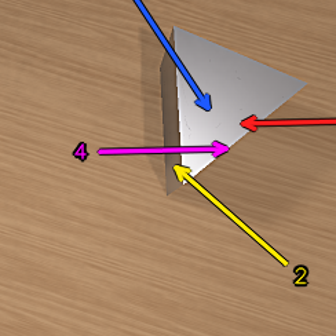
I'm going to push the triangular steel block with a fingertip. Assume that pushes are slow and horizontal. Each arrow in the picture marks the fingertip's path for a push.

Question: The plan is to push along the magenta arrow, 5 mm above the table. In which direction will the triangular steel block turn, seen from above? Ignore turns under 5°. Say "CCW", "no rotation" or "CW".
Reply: CCW
